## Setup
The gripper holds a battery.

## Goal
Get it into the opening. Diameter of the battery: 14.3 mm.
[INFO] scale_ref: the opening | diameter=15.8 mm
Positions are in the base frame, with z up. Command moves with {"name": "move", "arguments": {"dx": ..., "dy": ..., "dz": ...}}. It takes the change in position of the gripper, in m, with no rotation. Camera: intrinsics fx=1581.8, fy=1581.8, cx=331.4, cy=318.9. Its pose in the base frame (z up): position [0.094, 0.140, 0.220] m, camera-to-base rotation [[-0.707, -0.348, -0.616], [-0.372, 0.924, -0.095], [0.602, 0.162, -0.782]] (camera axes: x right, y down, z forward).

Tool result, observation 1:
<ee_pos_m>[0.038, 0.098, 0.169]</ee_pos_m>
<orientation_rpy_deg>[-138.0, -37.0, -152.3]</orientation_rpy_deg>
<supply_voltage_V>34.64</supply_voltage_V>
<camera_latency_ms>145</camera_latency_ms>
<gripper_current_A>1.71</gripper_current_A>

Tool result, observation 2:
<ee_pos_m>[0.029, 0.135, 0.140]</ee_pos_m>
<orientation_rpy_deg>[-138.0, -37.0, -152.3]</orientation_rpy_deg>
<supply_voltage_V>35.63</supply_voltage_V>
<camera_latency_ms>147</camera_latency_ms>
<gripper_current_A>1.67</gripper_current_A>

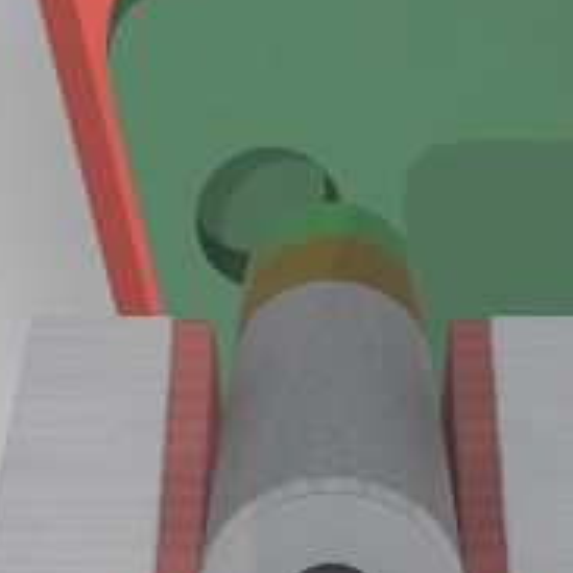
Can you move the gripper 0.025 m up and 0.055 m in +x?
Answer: {"name": "move", "arguments": {"dx": 0.055, "dy": 0.000, "dz": 0.025}}

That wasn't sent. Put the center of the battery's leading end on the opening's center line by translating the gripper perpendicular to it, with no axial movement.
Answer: {"name": "move", "arguments": {"dx": -0.001, "dy": 0.005, "dz": -0.001}}

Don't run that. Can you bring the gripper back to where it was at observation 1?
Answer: {"name": "move", "arguments": {"dx": 0.009, "dy": -0.037, "dz": 0.029}}

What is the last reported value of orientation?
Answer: [-138.0, -37.0, -152.3]
